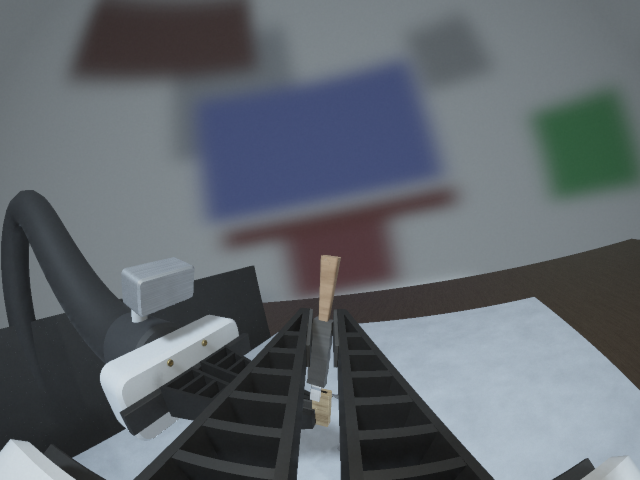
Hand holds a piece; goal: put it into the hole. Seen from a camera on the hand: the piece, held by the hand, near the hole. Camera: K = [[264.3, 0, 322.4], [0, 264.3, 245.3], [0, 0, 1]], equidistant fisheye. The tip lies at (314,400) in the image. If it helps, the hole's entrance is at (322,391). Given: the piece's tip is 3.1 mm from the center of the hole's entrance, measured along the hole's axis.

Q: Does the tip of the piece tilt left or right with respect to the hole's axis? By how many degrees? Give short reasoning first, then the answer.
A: Tip at (314,400)
50 mm back along its center line: (326,302)
If it were straight, that would be at (316,304)
The difference has a component of 9.9 px right
At about 2.49 px/mm, that's 9.9 / 2.49 = 4.0 mm
Its tail end leans asin(4.0 / 50) = 5° that way, so its tip points left
So: Left, 5 degrees
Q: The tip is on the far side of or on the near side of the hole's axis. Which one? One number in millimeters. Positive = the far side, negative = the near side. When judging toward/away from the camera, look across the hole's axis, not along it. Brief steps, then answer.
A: Tip at (314,400), hole at (322,391)
Gap along the axis ≈ 3.1 mm
Pushed straight in, it lands at (314,404)
Its miss has a component of 13.3 px to the near side
Scale that way ≈ 1.26 px/mm
Offset = 13.3 / 1.26 = 10.6 mm
So: -10.6
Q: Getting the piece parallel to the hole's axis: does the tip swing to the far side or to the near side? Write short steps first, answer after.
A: Tip at (314,400)
50 mm back along its center line: (326,302)
If it were straight, that would be at (316,304)
The difference has a component of 2.7 px to the far side
At about 0.87 px/mm, that's 2.7 / 0.87 = 3.1 mm
Its tail end leans asin(3.1 / 50) = 4° that way, so its tip points to the near side
So: Far side
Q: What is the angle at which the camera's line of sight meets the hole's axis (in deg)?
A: 50 degrees
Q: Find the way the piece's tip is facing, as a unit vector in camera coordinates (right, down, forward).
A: [-0.10, 0.99, 0.08]
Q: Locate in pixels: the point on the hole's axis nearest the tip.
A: (322,387)
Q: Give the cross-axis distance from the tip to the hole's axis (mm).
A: 11.2 mm
